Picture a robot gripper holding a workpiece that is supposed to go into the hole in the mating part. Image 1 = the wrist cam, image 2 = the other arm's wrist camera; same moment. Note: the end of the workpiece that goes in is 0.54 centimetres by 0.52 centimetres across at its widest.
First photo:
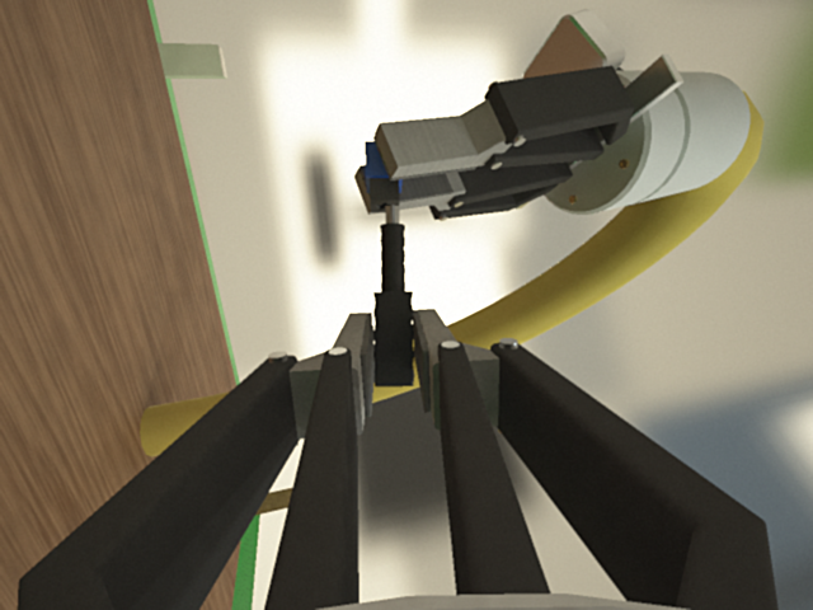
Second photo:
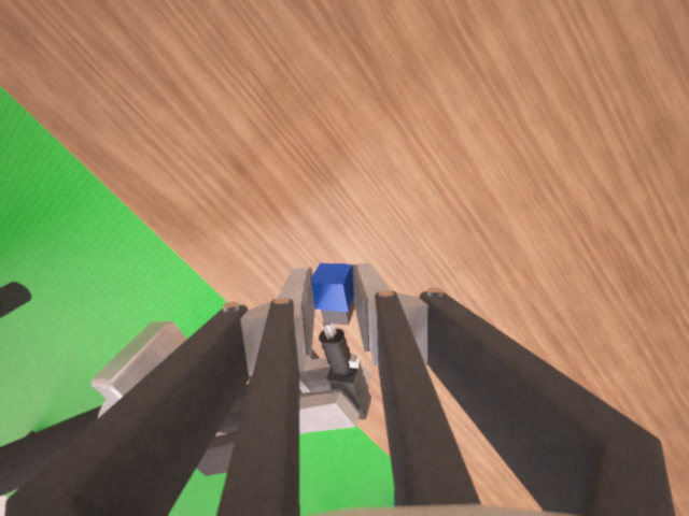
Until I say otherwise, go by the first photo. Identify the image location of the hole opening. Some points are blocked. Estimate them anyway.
[384, 206]
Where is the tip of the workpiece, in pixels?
[392, 206]
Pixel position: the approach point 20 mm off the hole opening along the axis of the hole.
[386, 254]
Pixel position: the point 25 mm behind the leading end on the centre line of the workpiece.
[393, 271]
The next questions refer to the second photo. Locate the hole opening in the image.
[339, 315]
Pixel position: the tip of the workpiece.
[326, 322]
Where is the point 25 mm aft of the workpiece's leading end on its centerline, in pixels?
[339, 358]
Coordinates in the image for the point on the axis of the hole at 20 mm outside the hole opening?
[346, 345]
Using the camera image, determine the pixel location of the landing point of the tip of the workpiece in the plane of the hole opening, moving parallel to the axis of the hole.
[325, 318]
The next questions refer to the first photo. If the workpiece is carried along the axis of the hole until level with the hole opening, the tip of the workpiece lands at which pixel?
[392, 200]
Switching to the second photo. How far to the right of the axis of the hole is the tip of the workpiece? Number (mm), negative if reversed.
-6.6
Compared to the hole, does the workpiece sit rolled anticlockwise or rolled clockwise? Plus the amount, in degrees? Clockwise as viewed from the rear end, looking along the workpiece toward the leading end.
2° anticlockwise
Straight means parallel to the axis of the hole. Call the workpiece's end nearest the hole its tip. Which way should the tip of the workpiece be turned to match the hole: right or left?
Right
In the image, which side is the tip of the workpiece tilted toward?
Left
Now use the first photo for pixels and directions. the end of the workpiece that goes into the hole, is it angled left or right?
right
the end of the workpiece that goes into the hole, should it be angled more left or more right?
left
